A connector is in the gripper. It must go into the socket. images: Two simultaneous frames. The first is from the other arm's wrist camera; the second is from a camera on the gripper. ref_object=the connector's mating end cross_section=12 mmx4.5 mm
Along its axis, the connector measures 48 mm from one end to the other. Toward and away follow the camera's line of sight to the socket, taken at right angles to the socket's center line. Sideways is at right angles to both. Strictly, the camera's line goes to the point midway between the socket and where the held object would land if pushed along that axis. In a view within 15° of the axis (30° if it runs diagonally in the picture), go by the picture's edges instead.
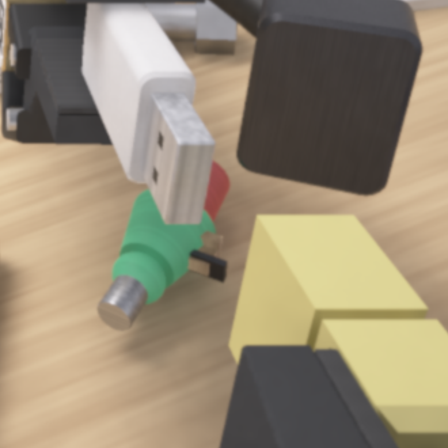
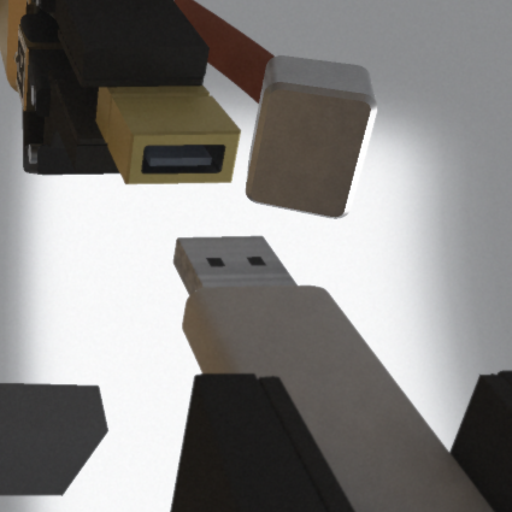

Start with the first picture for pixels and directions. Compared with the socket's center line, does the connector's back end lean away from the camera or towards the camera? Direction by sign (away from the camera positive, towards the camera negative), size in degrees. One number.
-0.7

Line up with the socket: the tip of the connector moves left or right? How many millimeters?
right, 4 mm

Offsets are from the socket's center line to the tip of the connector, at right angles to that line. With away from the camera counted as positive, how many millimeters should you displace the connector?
3 mm

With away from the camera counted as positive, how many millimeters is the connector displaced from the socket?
-3 mm

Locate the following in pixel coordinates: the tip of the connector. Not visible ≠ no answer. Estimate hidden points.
[190, 184]

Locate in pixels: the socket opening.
[286, 280]

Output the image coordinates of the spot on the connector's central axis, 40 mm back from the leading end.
[111, 39]

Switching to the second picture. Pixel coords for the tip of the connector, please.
[217, 248]

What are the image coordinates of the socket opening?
[183, 159]

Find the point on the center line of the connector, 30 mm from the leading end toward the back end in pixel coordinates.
[326, 432]

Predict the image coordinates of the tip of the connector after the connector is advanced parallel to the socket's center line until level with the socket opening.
[179, 185]

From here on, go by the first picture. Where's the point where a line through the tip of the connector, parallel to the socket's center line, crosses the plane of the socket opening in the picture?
[240, 279]
